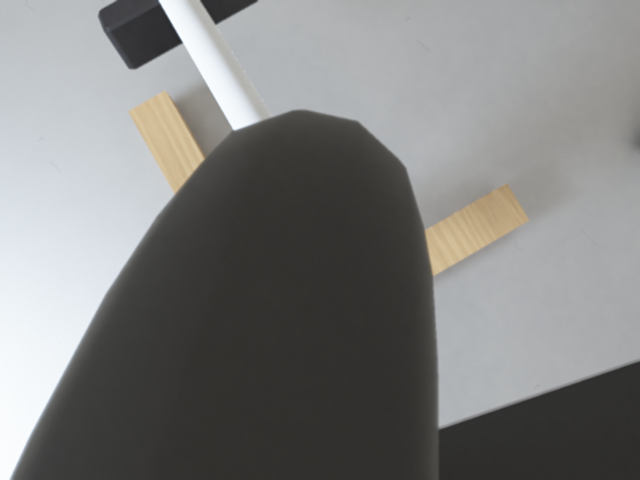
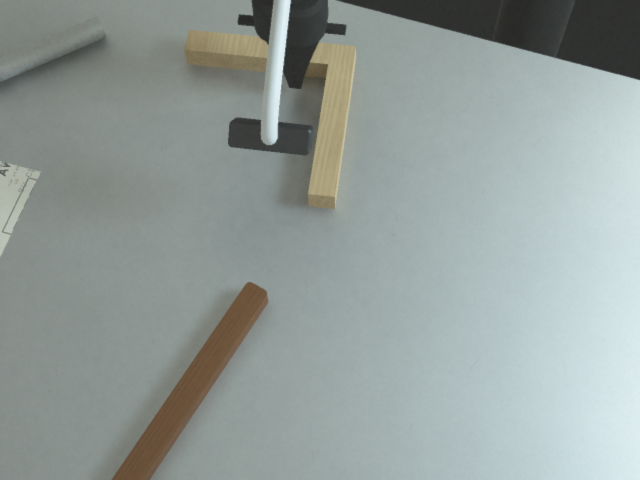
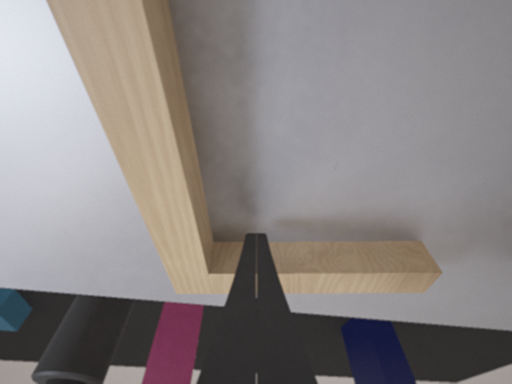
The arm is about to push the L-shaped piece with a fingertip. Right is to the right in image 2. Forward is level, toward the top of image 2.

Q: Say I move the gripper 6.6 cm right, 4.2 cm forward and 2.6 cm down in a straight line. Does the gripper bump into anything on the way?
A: Yes
